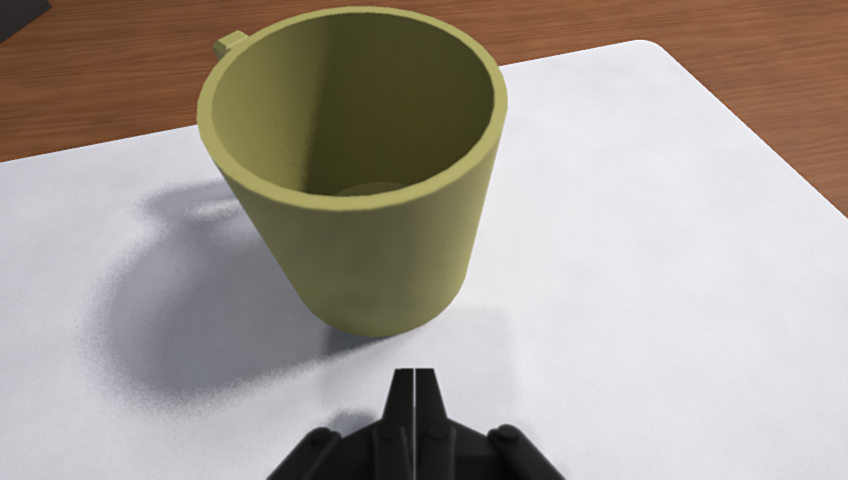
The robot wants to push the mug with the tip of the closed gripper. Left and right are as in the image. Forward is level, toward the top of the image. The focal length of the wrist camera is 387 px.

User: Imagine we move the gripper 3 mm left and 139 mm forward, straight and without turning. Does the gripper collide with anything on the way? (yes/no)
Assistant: yes

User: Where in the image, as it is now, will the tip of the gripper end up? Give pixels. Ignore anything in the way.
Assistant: (412, 95)
